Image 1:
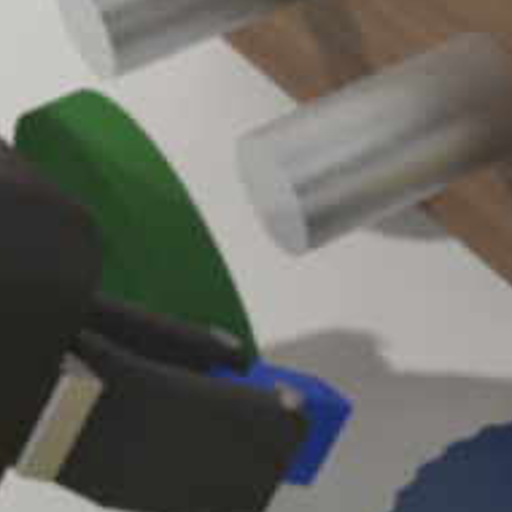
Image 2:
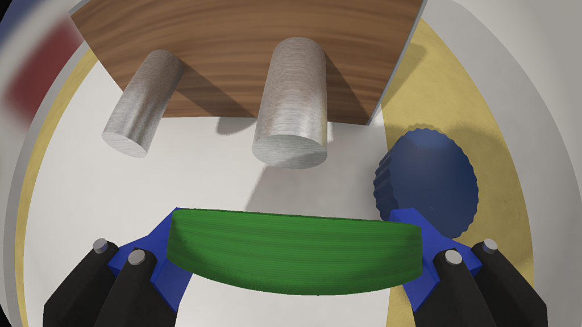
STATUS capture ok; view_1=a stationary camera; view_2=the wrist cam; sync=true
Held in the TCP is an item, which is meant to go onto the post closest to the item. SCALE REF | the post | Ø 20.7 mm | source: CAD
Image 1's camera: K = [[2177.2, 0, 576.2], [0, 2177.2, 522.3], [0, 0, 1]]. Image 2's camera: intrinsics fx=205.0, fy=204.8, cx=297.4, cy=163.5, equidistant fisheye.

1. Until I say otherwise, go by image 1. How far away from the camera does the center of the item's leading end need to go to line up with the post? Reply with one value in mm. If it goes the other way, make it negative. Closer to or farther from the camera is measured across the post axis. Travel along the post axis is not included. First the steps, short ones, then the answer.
Image 1: leading end at (165, 274), post at (270, 196)
Image 2: leading end at (296, 234), post at (289, 154)
Let g be the gap along the axis, d the offset away from image 1's camera, and s the offset downward in image 1
s ≈ 3.9 mm
In image 1 it looks 19.3 mm out along the axis: 0.94 g + 0.33 d = 19.3
In image 2 it looks 3.5 mm across the axis (right is positive): -0.73 d + 0.68 s = 3.5
Solving: g = 20.9 mm, d = -1.2 mm
Final answer: 1.2
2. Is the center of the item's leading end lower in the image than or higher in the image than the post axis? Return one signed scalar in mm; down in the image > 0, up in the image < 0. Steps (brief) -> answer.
Leading end at (165, 274), post at (270, 196)
Gap along the axis ≈ 20.9 mm
Pushed straight on, it lands at (284, 218)
Its miss has a component of 25.7 px down in the image
Scale that way ≈ 6.61 px/mm
Offset = 25.7 / 6.61 = 3.9 mm
Final answer: 3.9
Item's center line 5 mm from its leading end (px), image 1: (136, 287)
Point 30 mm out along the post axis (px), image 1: (98, 276)
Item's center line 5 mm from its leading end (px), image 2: (294, 253)
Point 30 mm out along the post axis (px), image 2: (279, 269)
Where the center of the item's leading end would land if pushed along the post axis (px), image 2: (301, 159)
